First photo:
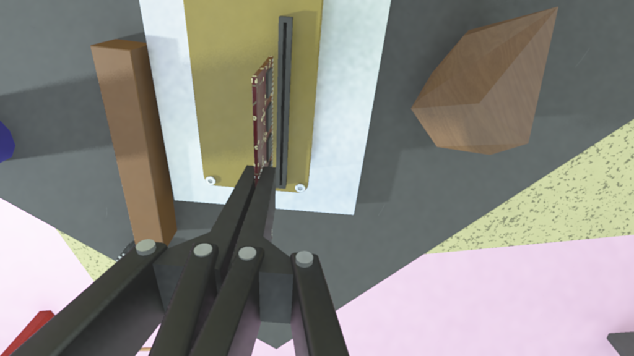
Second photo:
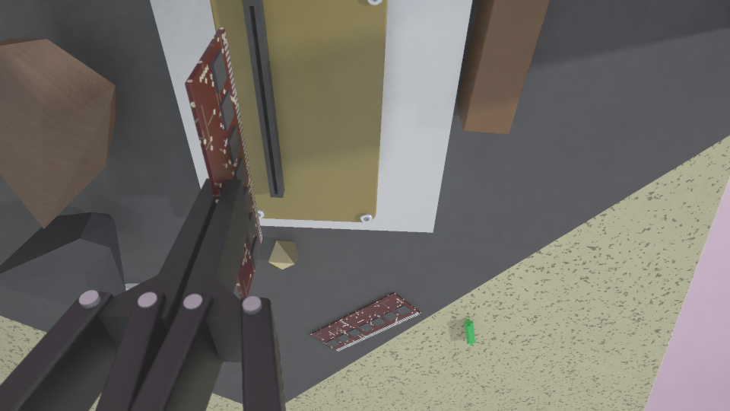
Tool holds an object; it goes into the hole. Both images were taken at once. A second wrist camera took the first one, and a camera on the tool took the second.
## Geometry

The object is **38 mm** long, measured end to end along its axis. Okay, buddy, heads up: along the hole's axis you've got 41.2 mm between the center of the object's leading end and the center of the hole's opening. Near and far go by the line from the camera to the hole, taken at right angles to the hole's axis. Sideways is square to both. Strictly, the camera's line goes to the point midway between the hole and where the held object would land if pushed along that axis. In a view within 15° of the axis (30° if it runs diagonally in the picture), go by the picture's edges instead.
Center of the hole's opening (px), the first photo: (282, 114)
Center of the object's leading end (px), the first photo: (271, 159)
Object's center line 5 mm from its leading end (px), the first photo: (269, 164)
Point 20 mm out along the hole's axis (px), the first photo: (278, 127)
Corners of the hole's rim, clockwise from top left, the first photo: (283, 27), (286, 27), (282, 182), (279, 182)
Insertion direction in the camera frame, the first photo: [0.03, -0.51, 0.86]
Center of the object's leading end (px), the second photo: (245, 151)
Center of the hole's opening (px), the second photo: (265, 114)
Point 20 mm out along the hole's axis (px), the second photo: (257, 138)
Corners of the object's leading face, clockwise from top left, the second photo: (221, 34), (226, 34), (262, 234), (258, 234)
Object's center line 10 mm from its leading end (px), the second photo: (239, 167)
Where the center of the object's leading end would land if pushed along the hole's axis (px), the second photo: (264, 97)
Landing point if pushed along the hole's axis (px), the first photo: (281, 128)
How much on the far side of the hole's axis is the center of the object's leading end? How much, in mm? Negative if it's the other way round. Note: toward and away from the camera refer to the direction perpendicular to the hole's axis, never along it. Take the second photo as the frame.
-8.3
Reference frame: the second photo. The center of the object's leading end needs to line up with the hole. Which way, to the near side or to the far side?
Far side
